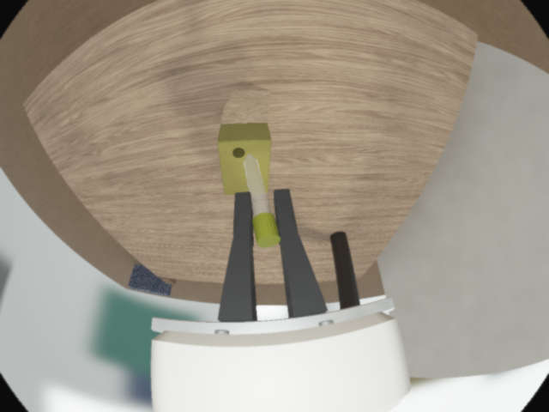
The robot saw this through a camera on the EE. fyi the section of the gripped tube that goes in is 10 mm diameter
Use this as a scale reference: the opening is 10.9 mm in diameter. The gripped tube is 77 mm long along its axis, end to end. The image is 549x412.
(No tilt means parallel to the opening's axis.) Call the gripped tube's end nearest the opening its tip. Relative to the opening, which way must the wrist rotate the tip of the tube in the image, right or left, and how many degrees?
Right, 5 degrees
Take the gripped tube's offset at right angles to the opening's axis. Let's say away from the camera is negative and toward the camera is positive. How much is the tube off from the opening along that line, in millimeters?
+9 mm
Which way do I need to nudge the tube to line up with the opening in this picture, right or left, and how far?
Left, 9 mm
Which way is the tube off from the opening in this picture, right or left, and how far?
Right, 9 mm
